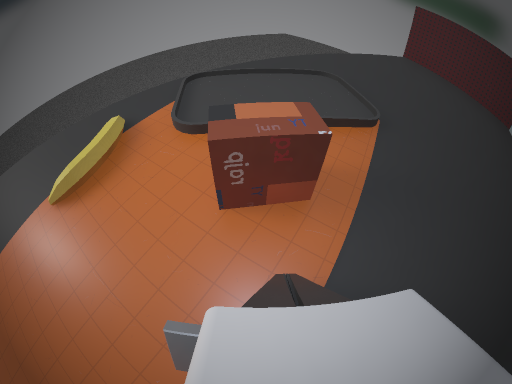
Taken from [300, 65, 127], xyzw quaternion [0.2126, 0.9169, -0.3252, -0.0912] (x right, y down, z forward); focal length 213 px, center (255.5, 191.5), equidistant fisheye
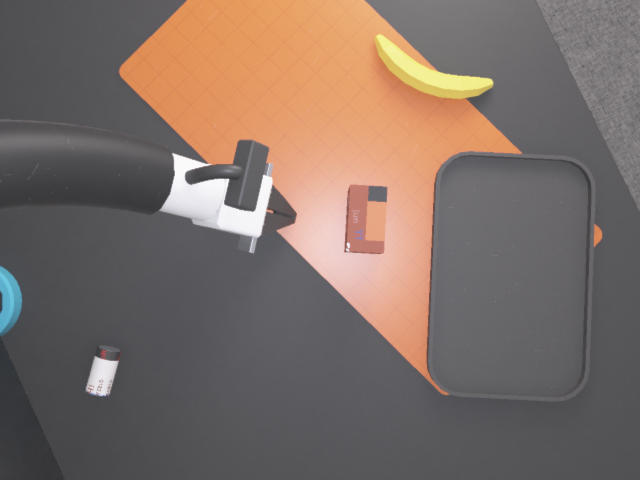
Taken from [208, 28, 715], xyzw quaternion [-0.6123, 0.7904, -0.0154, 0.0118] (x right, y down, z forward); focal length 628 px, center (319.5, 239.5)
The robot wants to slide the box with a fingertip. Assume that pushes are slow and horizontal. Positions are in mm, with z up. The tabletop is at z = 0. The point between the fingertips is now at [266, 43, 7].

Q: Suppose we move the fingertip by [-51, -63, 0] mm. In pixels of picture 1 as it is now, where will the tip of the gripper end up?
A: [299, 177]

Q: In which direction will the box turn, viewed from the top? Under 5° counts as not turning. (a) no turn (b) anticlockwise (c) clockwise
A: b
